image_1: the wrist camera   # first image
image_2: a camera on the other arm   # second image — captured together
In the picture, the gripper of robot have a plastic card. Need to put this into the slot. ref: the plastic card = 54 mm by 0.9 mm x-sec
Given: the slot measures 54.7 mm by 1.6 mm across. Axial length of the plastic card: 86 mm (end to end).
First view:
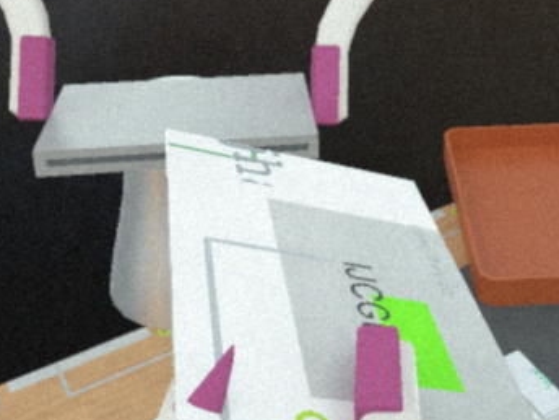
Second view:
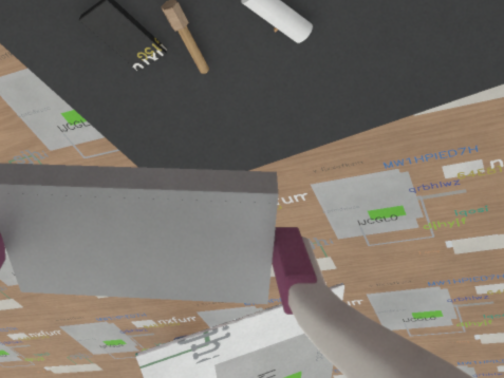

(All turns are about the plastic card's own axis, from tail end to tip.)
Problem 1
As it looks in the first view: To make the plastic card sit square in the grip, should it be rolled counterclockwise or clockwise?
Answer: Counterclockwise
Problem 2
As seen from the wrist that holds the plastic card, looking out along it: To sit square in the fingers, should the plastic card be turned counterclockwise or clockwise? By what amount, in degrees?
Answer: Counterclockwise, 21.2°
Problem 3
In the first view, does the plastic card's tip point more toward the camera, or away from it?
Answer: Away
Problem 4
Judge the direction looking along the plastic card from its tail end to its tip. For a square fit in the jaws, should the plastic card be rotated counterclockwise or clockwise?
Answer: Counterclockwise
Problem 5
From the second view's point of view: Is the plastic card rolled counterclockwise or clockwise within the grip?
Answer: Counterclockwise
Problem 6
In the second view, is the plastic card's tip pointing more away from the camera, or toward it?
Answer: Toward
